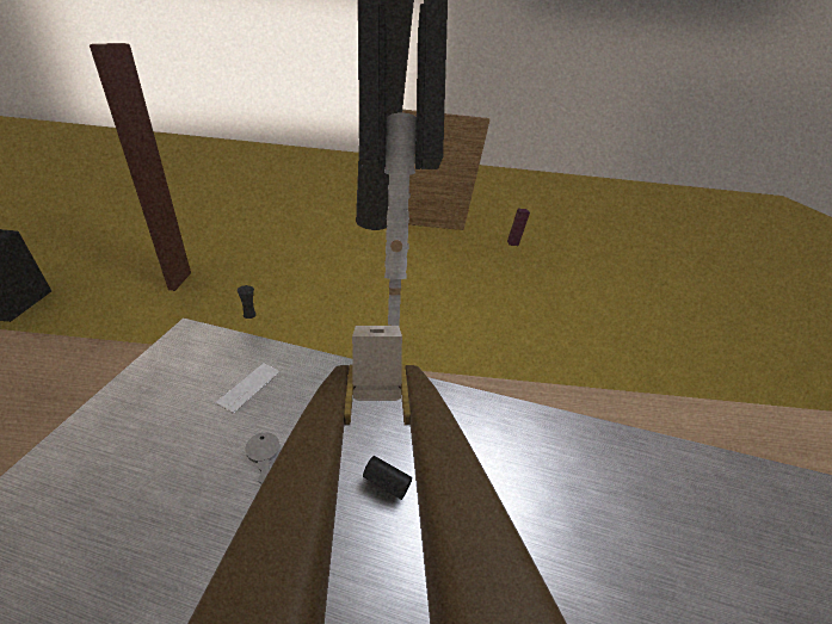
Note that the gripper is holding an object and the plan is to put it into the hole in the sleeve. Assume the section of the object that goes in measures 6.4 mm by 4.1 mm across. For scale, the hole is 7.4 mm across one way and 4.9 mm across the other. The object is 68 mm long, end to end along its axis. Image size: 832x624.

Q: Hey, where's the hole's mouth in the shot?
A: (377, 330)
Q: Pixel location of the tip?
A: (393, 324)
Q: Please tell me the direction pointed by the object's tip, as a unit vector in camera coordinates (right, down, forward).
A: [-0.03, 0.98, 0.20]
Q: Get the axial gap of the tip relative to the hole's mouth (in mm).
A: 2
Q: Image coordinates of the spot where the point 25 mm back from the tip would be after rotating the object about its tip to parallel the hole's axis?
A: (394, 253)
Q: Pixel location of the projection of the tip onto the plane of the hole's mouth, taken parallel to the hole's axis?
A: (393, 330)
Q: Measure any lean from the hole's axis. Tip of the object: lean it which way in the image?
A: Right
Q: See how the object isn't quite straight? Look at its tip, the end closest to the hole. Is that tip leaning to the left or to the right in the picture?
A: Left
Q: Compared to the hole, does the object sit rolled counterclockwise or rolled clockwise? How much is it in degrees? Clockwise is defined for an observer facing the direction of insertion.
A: Can't tell exactly from this view: probably between 11 deg clockwise and 21 deg counterclockwise. I'd look again from closer, or from another side.
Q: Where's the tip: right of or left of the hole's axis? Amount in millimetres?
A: 6 mm right
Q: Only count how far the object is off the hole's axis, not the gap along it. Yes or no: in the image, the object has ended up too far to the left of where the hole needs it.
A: No
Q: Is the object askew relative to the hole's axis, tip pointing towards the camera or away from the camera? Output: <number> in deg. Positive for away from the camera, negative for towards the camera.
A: -1
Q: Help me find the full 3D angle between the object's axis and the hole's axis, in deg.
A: 2
